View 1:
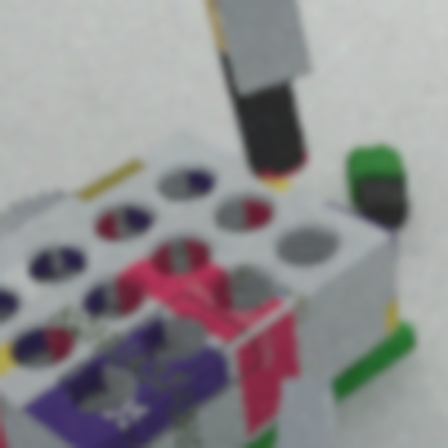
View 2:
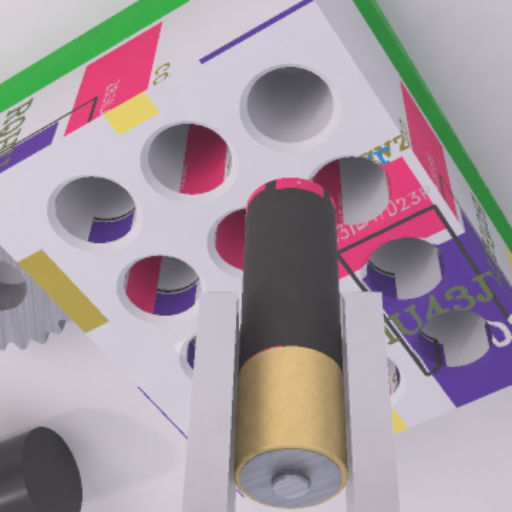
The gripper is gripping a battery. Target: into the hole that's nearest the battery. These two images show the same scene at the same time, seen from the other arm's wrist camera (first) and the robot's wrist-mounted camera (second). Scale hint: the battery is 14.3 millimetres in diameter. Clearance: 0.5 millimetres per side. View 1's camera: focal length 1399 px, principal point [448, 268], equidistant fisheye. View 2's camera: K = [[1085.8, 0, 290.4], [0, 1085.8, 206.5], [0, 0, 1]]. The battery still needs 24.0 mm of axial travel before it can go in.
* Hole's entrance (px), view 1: [305, 243]
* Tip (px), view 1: [279, 163]
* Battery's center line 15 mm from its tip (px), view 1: [265, 109]
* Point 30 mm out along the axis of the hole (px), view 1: [296, 137]
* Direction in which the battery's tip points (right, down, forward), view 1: [0.13, 0.76, 0.64]
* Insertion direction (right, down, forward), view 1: [0.01, 0.79, 0.61]
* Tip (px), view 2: [290, 209]
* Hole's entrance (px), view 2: [290, 109]
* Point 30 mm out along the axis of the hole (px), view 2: [290, 207]
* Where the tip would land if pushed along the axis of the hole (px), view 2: [290, 132]
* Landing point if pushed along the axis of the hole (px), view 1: [287, 247]
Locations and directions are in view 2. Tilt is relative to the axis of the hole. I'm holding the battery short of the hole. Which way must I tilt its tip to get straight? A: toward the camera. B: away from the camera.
B
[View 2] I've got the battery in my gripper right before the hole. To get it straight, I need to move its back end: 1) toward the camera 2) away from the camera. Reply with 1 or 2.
1
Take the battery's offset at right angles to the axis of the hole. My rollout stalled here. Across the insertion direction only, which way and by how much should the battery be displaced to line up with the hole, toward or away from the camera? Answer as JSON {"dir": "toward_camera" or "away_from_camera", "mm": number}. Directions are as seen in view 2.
{"dir": "toward_camera", "mm": 4.7}
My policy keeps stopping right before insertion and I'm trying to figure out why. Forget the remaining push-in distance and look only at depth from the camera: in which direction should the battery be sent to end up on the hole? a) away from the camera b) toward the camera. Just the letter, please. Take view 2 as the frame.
b
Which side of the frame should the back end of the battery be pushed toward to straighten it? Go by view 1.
Right
